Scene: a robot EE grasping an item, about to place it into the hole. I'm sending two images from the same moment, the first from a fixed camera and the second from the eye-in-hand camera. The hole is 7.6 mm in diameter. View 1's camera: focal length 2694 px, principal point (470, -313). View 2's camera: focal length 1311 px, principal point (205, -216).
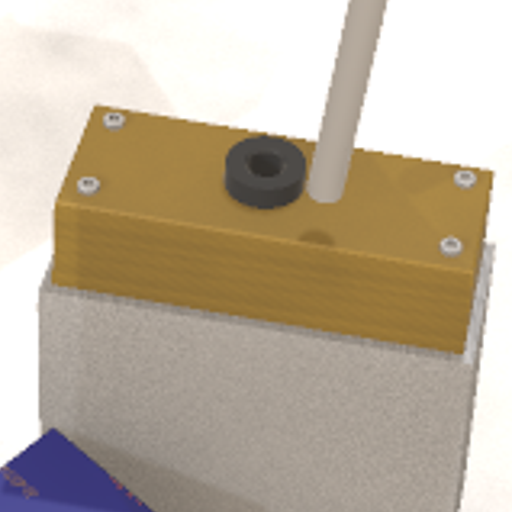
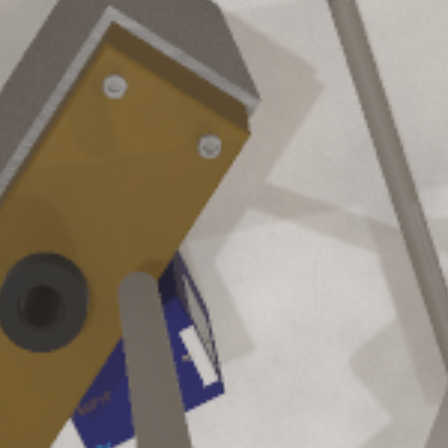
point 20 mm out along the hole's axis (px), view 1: (272, 84)
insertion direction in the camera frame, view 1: [-0.10, 0.86, 0.50]

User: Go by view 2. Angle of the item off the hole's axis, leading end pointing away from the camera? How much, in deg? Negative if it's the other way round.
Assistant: 5

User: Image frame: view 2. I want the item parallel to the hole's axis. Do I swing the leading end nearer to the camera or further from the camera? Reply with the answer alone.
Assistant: nearer
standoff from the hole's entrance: 5.9 mm

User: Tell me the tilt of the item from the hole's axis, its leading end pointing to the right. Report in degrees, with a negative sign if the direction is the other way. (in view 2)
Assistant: -5
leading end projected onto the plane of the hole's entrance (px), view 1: (322, 212)
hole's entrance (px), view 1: (266, 162)

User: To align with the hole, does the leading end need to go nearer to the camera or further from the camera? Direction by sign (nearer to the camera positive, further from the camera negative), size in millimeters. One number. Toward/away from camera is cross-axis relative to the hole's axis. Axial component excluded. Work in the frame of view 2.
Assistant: -8.2

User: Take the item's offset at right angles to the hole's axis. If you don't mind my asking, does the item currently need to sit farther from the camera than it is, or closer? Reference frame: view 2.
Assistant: farther
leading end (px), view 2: (138, 292)
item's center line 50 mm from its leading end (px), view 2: (158, 415)
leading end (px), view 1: (324, 190)
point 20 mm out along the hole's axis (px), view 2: (28, 358)

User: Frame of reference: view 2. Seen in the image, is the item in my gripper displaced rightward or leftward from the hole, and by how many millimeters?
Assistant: Rightward, 16.4 mm

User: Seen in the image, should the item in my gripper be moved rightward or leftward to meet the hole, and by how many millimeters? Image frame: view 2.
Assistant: Leftward, 16.4 mm
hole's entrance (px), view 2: (41, 307)
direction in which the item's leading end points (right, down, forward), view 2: [-0.11, 0.05, 0.99]
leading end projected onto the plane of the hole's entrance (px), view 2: (139, 278)
